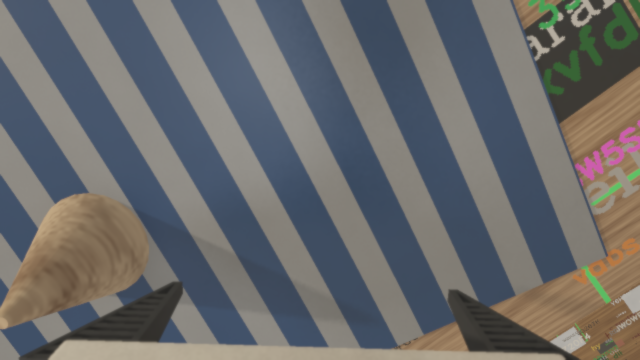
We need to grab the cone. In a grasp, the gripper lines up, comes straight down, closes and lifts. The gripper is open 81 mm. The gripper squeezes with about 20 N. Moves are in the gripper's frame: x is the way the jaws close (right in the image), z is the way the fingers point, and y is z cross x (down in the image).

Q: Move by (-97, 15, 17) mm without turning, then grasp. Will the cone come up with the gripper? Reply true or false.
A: true

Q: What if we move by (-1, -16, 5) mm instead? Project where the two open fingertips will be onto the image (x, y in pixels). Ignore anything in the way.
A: (180, 232) and (444, 240)
